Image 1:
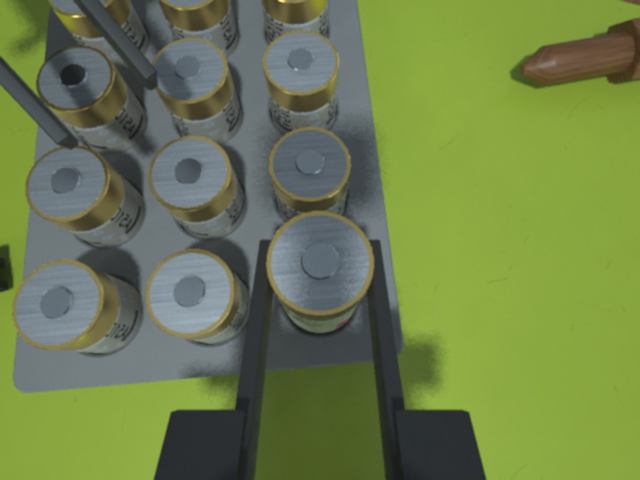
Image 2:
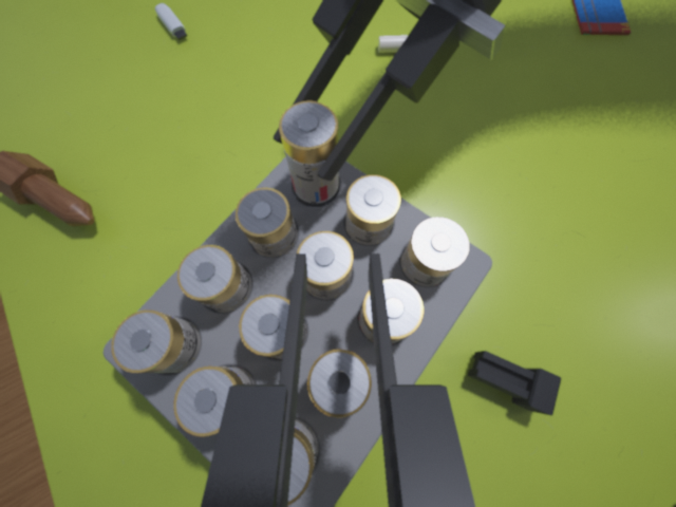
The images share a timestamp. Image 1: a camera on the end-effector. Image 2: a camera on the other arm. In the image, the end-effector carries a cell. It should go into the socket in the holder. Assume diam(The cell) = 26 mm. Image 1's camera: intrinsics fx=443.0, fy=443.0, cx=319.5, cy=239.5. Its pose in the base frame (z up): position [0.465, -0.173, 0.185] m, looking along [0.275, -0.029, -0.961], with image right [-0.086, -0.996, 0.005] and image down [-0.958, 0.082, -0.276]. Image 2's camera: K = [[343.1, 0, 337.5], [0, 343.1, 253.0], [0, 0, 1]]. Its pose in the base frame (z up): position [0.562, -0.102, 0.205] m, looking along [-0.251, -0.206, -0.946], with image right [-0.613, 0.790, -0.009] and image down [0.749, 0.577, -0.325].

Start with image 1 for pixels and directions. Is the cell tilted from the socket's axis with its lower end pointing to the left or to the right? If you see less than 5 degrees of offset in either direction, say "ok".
ok
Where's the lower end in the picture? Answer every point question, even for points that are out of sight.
[320, 294]
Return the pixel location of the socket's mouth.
[319, 295]
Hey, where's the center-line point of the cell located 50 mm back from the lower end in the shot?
[319, 261]
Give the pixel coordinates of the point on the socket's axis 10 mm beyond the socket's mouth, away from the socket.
[319, 291]
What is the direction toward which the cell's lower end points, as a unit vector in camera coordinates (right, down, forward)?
[0.00, 0.28, 0.96]
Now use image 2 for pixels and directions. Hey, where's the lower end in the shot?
[315, 183]
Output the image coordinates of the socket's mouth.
[316, 185]
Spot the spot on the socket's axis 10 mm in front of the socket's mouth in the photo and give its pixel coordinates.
[315, 176]
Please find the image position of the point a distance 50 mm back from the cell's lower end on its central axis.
[308, 124]
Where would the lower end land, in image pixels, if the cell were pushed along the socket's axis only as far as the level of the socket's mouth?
[316, 185]
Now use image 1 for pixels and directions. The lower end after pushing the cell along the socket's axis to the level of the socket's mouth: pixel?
[319, 295]
